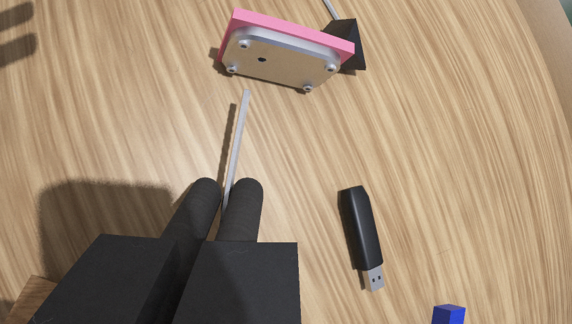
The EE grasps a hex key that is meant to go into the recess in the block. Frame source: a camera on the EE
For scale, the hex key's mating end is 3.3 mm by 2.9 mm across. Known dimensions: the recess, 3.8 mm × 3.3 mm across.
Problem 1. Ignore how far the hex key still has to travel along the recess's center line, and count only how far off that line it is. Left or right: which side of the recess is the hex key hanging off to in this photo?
left
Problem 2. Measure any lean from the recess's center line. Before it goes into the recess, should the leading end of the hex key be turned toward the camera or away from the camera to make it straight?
away
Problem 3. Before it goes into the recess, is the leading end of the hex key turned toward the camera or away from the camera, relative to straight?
toward
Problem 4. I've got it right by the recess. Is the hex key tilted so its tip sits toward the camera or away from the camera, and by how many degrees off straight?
Tip toward the camera, 4°
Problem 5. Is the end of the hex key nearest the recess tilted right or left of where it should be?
right
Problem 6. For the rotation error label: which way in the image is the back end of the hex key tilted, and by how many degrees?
Left, 3°
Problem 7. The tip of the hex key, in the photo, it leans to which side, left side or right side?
right
